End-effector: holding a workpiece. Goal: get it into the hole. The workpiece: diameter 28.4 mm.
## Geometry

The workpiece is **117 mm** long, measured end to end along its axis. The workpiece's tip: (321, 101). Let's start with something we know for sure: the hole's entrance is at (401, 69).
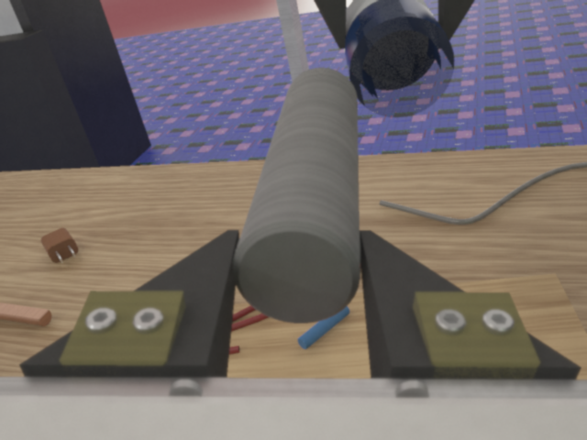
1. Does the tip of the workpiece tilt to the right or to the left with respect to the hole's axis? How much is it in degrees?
3° right

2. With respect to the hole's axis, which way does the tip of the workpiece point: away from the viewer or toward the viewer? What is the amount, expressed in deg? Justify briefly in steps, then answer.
Tip at (321, 101)
50 mm back along its center line: (313, 153)
If it were straight, that would be at (326, 166)
The difference has a component of 14.6 px toward the viewer
At about 2.7 px/mm, that's 14.6 / 2.7 = 5.4 mm
Its tail end leans asin(5.4 / 50) = 6° that way, so its tip points away from the viewer
Final answer: 6° away

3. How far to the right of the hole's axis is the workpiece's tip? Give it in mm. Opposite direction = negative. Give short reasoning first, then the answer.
Tip at (321, 101), hole at (401, 69)
Gap along the axis ≈ 10.3 mm
Pushed straight in, it lands at (320, 91)
Its miss has a component of 83.4 px to the left
Scale that way ≈ 2.49 px/mm
Offset = 83.4 / 2.49 = 33.5 mm
Final answer: -33.5

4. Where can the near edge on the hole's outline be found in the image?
(394, 31)

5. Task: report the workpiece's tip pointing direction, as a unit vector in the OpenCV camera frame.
[0.09, -0.52, 0.85]
